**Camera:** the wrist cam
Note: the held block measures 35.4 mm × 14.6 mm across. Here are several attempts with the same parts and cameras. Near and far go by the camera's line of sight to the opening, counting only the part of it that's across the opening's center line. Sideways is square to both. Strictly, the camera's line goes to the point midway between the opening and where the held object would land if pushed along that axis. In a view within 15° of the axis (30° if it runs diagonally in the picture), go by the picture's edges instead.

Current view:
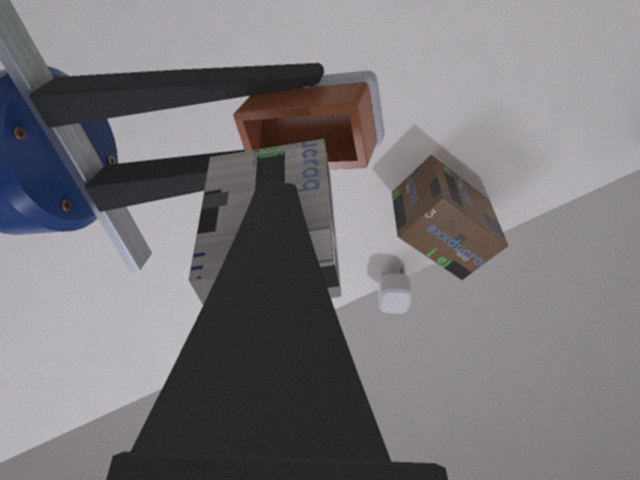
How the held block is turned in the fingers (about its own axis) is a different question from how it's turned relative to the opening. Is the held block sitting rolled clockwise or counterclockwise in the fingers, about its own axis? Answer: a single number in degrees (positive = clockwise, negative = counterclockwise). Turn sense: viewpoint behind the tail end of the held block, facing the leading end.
-18
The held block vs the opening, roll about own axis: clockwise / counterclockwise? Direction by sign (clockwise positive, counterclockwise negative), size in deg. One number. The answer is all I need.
4
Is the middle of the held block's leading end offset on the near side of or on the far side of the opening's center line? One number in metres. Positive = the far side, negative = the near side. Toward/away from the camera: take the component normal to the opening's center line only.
0.002
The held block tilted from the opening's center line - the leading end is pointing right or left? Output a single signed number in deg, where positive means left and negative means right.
19
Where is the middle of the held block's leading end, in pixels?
(271, 166)
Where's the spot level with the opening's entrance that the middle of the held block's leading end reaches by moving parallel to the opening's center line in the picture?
(290, 139)

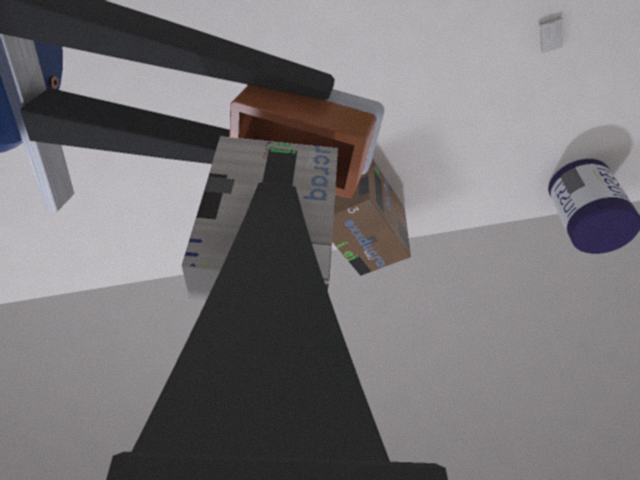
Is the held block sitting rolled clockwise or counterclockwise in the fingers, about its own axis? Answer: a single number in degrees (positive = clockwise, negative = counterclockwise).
-4
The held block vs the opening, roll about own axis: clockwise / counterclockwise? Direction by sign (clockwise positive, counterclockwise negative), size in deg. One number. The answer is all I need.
-3
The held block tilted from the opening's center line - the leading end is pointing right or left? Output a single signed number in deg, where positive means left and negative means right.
16
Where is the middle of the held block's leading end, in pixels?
(278, 160)
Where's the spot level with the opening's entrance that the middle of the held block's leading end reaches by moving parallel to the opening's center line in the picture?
(287, 147)

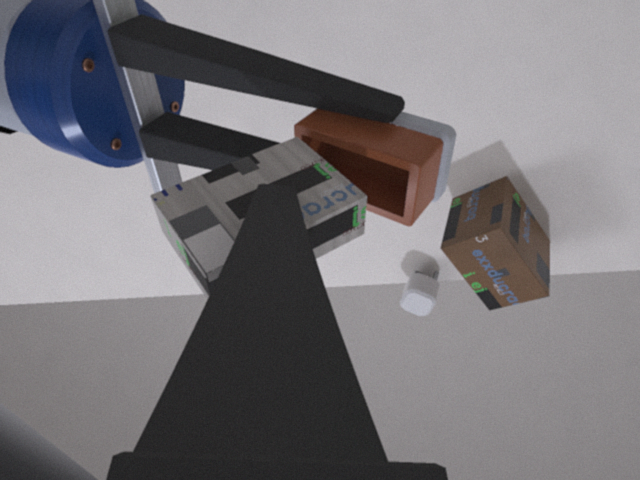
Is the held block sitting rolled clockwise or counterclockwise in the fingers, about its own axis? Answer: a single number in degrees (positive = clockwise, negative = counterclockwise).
-4
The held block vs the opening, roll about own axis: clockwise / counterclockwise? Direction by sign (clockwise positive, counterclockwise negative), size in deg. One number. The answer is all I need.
2
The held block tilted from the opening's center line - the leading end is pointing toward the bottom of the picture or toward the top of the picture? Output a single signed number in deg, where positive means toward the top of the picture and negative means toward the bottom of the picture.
-16
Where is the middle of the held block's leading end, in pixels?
(330, 183)
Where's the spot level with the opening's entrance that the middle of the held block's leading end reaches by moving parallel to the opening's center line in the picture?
(345, 168)
